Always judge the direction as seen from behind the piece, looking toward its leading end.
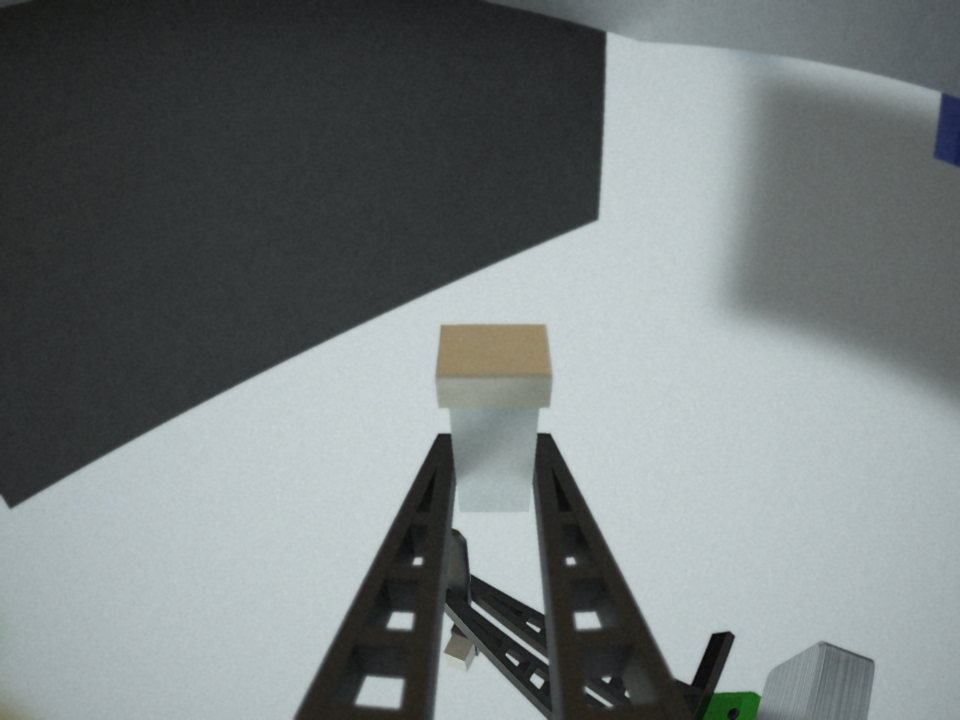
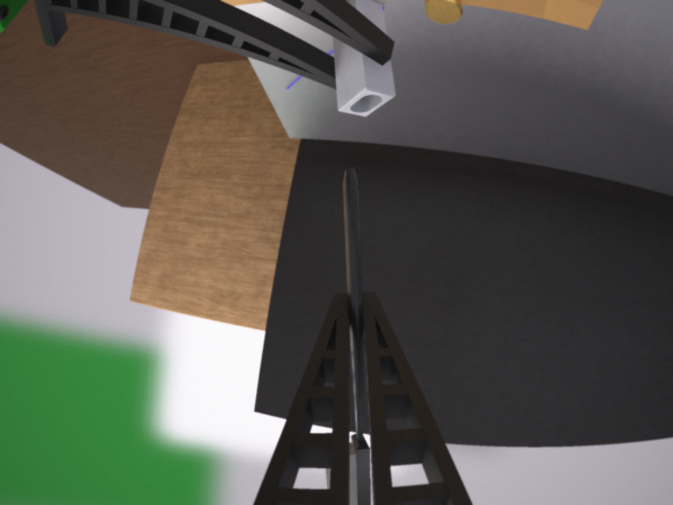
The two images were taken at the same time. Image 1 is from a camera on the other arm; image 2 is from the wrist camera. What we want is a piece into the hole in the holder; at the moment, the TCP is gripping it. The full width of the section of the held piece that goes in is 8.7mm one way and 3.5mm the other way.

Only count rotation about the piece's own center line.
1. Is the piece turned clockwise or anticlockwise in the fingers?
clockwise

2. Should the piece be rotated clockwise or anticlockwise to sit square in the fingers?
anticlockwise
